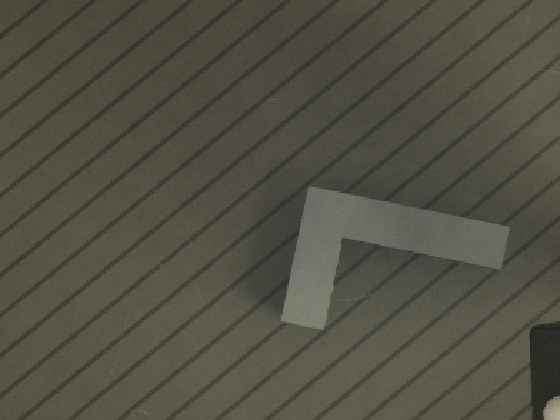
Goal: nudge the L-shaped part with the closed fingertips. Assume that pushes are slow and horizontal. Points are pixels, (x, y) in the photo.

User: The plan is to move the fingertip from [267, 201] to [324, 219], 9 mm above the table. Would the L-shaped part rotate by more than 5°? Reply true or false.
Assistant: false
